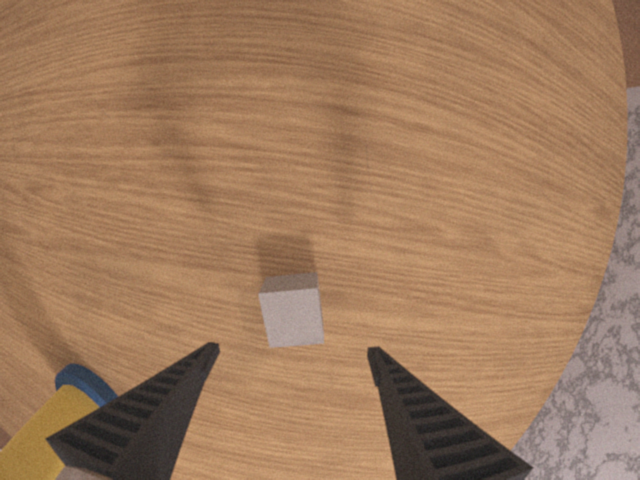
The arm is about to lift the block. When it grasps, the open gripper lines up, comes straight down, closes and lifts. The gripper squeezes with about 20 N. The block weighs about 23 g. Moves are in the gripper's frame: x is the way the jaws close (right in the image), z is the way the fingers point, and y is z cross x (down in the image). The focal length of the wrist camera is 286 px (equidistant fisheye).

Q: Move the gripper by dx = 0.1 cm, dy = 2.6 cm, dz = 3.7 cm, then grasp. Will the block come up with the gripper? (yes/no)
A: no
